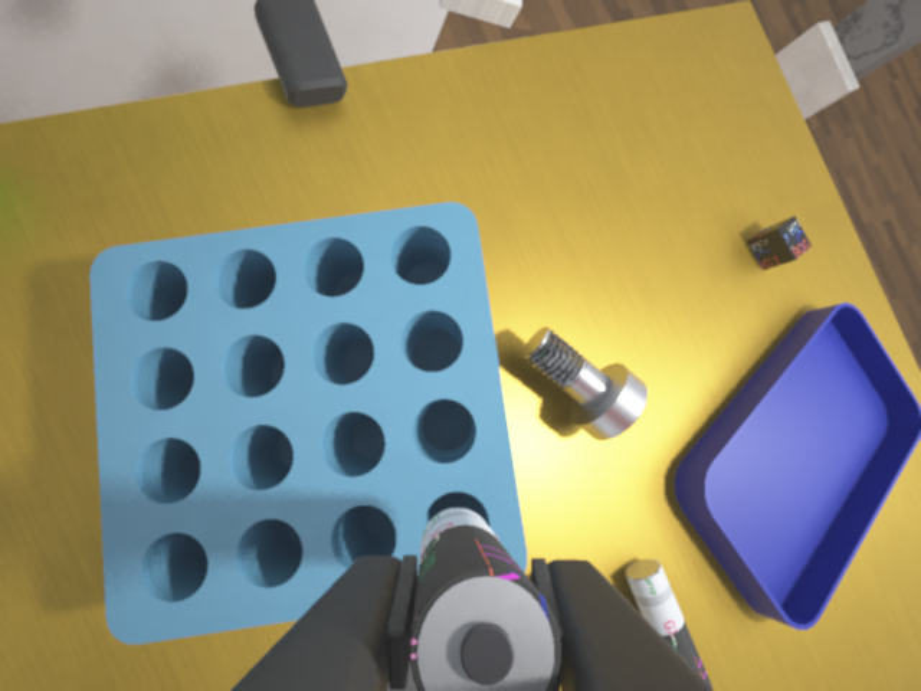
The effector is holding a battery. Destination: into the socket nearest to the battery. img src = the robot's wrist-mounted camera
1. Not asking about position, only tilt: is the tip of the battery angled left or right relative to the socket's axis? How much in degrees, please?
Left, 3 degrees

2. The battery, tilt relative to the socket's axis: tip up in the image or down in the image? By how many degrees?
Down, 6 degrees

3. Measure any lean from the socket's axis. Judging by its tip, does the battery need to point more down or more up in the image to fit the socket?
up
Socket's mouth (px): (457, 525)
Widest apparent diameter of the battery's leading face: 77 px
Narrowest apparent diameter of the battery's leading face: 71 px
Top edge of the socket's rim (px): (457, 491)
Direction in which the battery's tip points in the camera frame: [-0.06, 0.22, 0.97]
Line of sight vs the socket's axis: 14 degrees
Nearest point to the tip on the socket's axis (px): (457, 545)
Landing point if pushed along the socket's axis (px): (457, 525)
